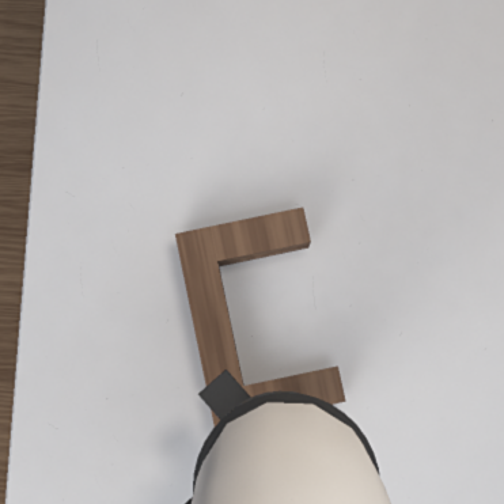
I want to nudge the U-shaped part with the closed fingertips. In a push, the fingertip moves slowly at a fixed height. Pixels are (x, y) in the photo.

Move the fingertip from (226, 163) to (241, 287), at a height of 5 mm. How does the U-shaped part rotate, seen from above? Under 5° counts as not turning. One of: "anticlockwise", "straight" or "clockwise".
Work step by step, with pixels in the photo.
In the photo, it goes mostly down.
The center of mass is at (244, 321).
The push's line passes through the center of mass.
Pushing down, through the center of mass, slides it with almost no turn.
Answer: straight
